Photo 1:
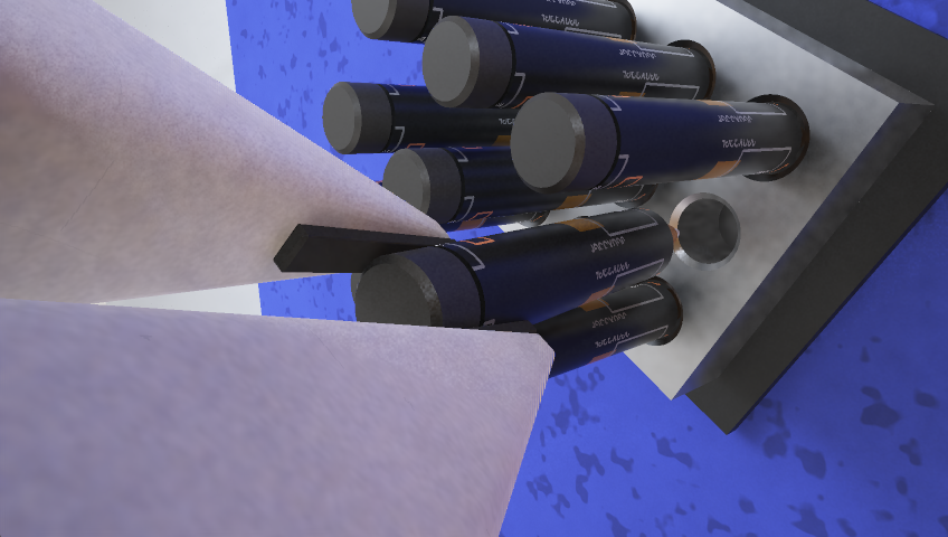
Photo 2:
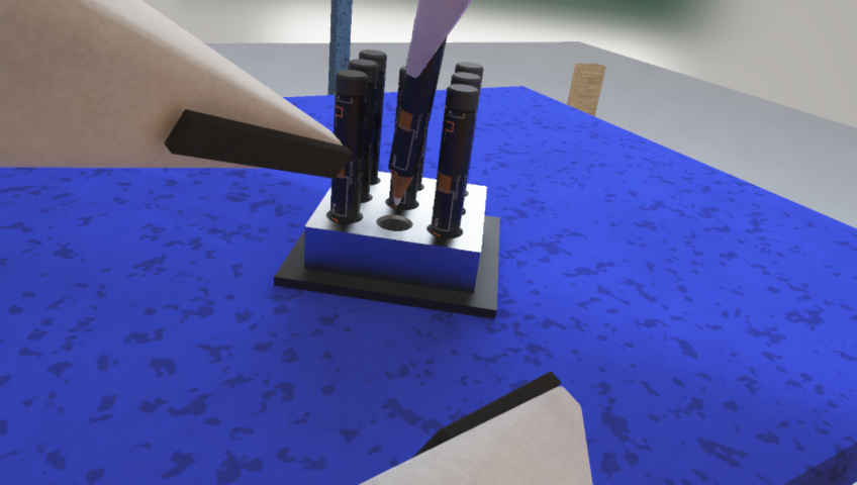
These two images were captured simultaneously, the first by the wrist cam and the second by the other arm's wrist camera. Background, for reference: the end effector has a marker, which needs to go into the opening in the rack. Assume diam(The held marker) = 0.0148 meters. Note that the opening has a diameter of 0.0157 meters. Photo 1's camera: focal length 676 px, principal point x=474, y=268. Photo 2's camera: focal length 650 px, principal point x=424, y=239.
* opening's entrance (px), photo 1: x=703, y=232
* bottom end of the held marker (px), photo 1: x=676, y=232
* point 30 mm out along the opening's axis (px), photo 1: x=628, y=246
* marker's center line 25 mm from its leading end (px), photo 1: x=630, y=246
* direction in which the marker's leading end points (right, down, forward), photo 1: [0.61, -0.15, 0.78]
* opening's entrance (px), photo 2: x=394, y=222
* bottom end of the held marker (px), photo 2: x=396, y=204
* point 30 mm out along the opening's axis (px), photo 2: x=399, y=166
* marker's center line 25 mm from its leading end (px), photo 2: x=404, y=161
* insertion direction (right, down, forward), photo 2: [-0.10, 0.89, 0.45]
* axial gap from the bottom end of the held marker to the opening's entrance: 9.3 mm
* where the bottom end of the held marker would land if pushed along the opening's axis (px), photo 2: x=394, y=221
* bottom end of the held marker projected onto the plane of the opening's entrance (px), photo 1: x=697, y=228
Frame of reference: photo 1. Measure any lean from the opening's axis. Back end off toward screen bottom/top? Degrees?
Toward screen bottom, 2°
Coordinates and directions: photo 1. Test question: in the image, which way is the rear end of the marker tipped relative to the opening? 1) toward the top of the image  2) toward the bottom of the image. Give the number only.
2
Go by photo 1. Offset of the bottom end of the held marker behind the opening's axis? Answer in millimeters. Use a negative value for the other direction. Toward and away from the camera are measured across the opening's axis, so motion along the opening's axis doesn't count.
+1.2
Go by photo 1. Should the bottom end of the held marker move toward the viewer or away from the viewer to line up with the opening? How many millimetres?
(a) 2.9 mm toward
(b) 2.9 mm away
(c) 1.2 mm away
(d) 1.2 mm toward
d
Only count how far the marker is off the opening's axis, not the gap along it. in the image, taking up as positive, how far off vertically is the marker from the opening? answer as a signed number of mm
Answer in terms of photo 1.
+1.0 mm
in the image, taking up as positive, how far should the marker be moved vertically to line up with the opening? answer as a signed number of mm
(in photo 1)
-1.0 mm
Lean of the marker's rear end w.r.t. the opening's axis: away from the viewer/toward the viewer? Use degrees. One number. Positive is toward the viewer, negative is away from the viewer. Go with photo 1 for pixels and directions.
+10
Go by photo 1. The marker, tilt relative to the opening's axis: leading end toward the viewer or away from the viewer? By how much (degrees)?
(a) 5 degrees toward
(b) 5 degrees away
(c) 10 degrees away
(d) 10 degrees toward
c
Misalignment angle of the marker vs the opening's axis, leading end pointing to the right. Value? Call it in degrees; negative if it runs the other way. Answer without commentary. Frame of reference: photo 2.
-5
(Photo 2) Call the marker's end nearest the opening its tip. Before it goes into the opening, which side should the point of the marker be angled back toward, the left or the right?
It should be angled back toward the right.
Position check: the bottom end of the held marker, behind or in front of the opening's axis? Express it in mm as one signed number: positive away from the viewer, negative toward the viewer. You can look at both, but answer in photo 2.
+1.6
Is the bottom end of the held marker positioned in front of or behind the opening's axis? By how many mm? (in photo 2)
behind, 1.6 mm
